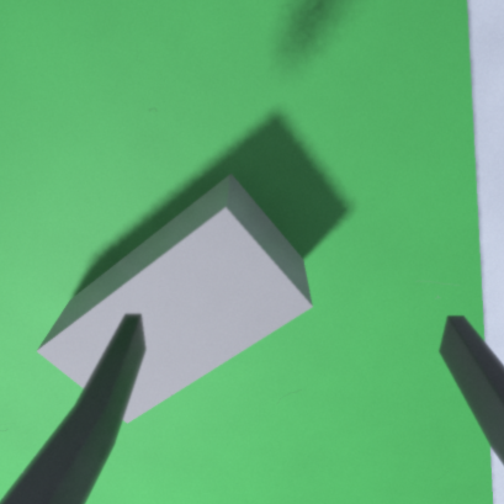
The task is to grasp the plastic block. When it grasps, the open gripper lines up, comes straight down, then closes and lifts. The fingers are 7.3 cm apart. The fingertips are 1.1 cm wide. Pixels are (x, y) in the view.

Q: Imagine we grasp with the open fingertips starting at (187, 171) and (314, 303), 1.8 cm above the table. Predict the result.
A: It's held firmly, and lifts cleanly.
